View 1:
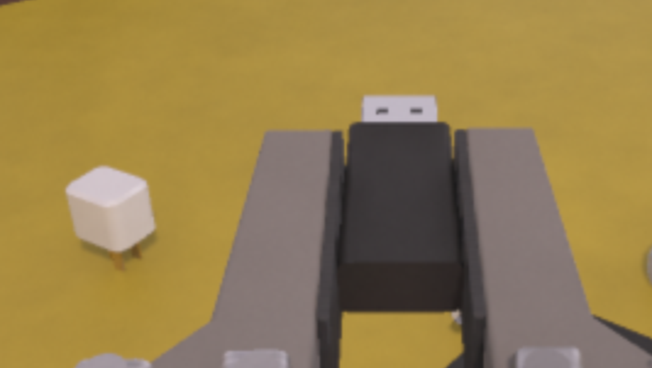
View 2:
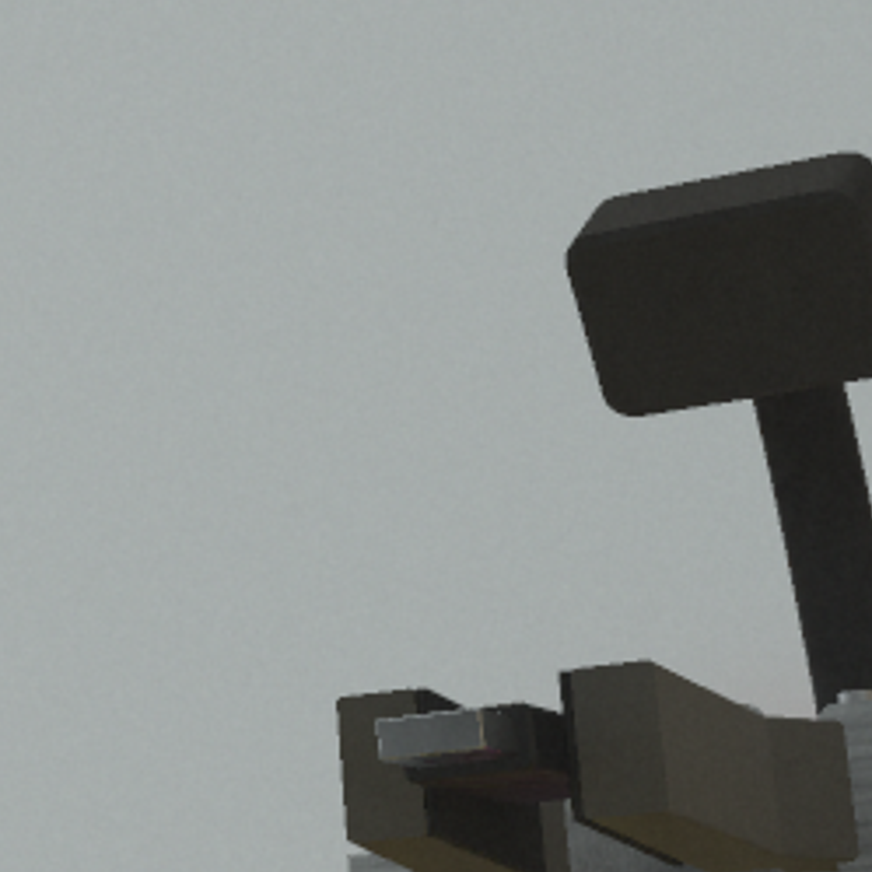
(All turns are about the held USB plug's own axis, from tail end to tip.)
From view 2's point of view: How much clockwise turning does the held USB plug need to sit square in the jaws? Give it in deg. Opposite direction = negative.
0
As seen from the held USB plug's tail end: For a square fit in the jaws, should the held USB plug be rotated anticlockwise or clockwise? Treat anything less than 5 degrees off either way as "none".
none
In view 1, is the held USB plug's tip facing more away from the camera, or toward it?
away
